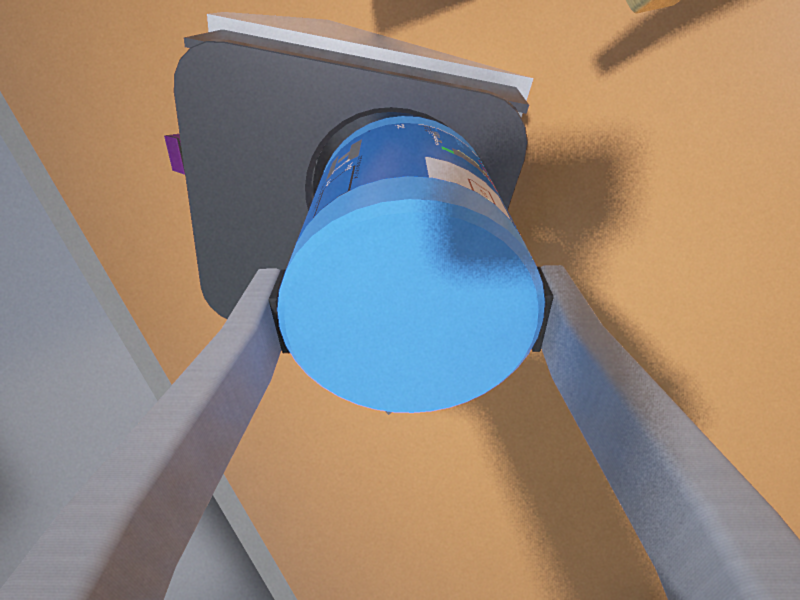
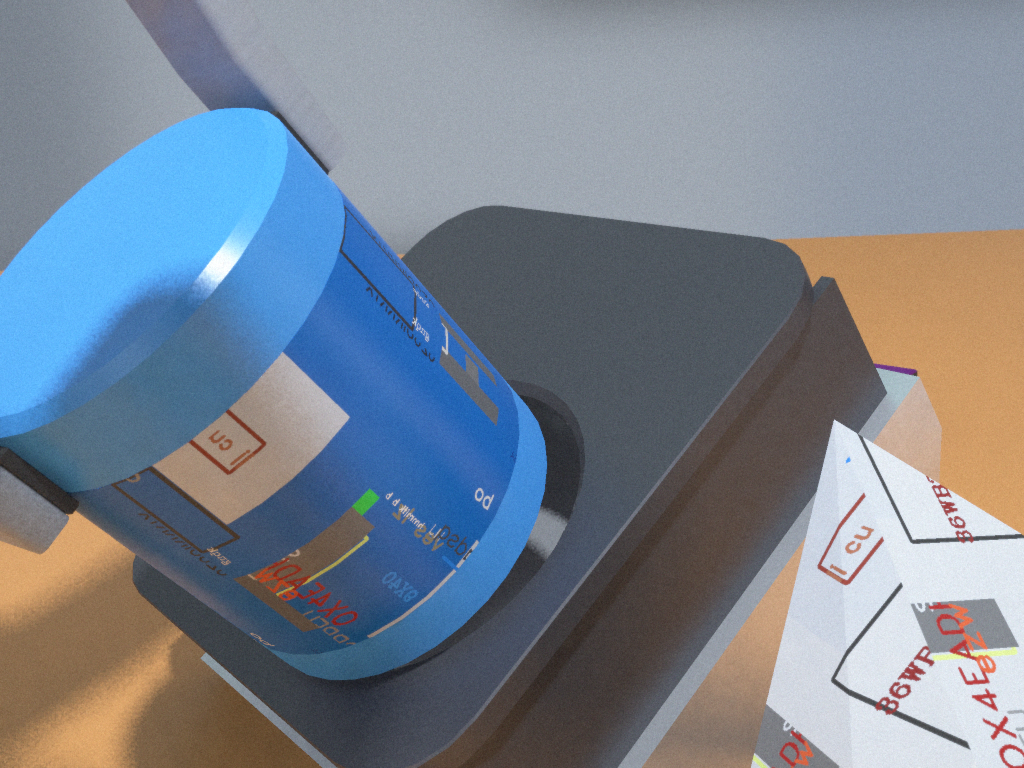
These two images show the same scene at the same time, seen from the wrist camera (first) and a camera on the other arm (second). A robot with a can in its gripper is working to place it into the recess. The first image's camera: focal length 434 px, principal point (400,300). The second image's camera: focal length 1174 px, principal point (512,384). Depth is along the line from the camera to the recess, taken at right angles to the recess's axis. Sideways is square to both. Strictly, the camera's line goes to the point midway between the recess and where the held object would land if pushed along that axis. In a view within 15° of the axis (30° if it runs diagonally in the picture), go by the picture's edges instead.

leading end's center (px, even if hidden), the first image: (404,203)
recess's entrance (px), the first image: (393,202)
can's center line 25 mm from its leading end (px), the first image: (406,232)
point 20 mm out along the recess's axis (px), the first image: (388,224)
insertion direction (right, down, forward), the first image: [0.08, -0.59, 0.81]
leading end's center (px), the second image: (403,525)
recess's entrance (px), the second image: (421,515)
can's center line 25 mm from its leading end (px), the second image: (323,451)
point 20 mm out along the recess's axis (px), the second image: (364,449)
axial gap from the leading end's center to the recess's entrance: 2.9 mm
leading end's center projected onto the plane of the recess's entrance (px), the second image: (411,534)
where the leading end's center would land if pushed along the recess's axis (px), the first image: (405,200)

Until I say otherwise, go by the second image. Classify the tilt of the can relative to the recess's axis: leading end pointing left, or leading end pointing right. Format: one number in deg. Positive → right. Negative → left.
4

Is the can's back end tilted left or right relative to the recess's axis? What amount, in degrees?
left, 4°

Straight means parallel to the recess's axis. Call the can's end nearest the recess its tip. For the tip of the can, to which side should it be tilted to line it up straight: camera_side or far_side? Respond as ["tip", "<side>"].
["tip", "camera_side"]

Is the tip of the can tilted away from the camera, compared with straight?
Yes

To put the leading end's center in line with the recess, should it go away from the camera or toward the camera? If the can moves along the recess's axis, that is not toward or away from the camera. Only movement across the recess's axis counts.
away
